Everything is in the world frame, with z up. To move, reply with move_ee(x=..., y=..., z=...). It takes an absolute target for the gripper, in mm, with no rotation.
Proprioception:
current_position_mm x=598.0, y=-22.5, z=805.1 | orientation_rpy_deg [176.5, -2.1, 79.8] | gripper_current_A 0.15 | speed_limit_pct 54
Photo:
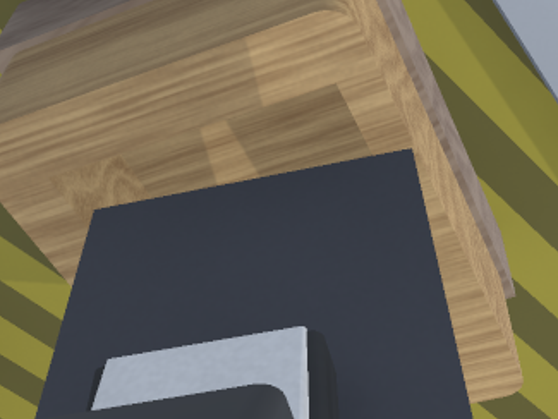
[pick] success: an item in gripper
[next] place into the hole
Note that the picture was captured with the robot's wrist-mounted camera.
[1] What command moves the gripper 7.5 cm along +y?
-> move_ee(x=598.0, y=52.5, z=805.1)
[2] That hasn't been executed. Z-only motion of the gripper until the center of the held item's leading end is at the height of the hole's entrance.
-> move_ee(x=598.0, y=-22.5, z=798.6)
